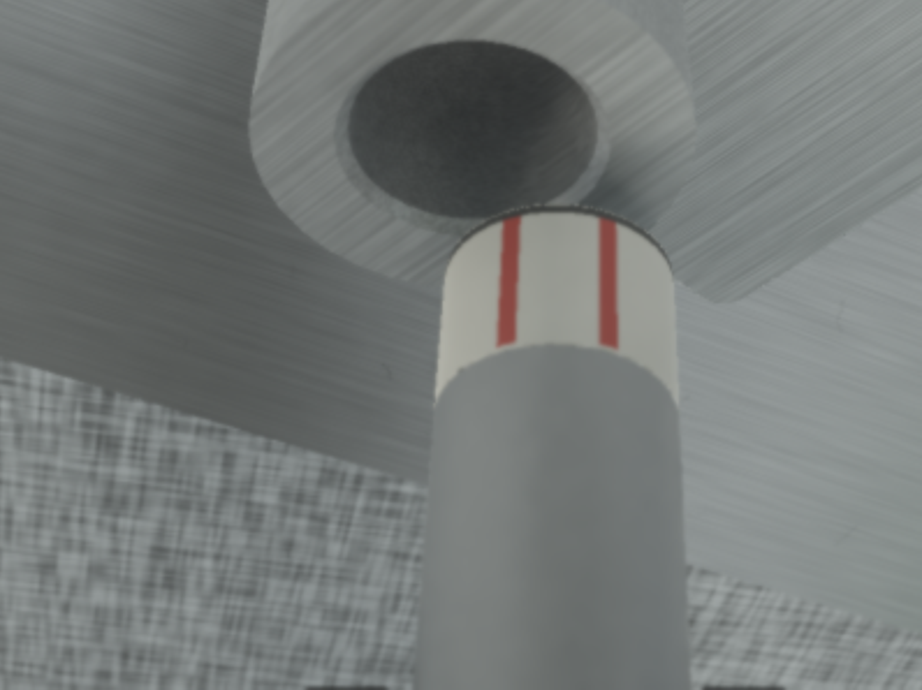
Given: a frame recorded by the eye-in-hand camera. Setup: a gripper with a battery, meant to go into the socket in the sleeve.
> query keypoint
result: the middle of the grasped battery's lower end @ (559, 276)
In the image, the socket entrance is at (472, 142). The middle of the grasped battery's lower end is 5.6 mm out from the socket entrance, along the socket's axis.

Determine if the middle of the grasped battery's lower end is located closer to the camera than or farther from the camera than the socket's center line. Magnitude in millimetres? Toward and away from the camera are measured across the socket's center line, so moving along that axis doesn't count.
10 mm farther
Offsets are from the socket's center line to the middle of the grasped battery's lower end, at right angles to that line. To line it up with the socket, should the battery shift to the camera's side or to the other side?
the camera's side
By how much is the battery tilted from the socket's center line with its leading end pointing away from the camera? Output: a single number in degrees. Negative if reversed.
-1
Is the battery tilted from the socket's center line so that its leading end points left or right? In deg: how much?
2° right
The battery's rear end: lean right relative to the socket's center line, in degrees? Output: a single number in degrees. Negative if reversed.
-2
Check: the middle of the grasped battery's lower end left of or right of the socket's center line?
right
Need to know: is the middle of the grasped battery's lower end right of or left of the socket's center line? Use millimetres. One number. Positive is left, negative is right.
-7
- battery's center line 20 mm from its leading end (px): (555, 493)
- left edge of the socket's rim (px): (347, 142)
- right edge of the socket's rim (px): (598, 143)
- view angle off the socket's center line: 45°
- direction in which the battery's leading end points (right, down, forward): [0.03, -0.66, 0.75]
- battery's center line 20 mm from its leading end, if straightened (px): (563, 489)
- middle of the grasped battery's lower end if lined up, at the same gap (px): (471, 194)
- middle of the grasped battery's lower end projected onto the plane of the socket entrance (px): (558, 224)
